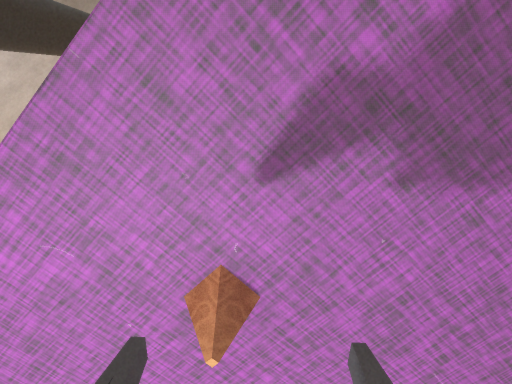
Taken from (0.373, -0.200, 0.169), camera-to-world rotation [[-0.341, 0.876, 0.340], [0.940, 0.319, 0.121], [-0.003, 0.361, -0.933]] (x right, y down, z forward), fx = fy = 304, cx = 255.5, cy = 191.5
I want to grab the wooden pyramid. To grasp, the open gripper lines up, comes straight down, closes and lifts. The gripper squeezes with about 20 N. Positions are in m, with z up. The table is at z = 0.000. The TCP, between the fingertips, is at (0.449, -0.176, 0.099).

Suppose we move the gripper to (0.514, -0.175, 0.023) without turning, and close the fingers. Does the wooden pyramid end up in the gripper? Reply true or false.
true
